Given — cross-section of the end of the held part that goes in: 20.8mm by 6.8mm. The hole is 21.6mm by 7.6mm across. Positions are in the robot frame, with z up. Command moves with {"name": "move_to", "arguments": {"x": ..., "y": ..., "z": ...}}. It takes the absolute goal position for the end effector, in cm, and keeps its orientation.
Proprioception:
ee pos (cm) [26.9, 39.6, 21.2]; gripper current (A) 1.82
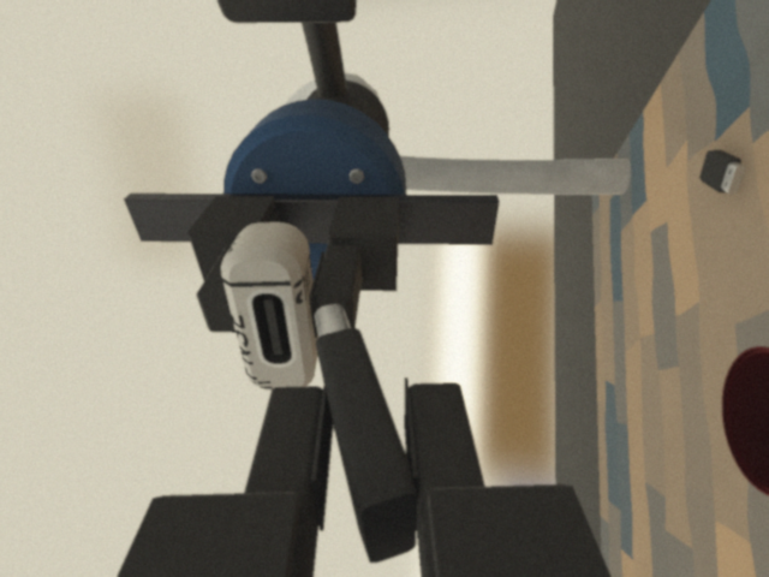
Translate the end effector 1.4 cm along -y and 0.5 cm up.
{"name": "move_to", "arguments": {"x": 26.9, "y": 38.2, "z": 21.7}}
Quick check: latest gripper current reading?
1.82 A
